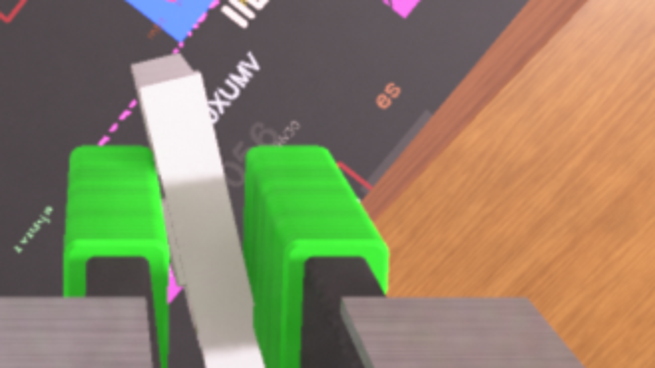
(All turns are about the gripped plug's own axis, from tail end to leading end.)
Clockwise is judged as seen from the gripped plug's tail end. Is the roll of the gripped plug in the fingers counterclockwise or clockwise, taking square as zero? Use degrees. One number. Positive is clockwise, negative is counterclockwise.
-13
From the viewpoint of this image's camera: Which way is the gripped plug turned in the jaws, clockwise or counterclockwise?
counterclockwise
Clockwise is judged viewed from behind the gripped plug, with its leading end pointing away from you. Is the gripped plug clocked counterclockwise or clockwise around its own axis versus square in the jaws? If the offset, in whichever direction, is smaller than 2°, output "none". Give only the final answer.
counterclockwise
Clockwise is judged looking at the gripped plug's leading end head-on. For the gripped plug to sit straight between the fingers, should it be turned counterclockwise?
yes
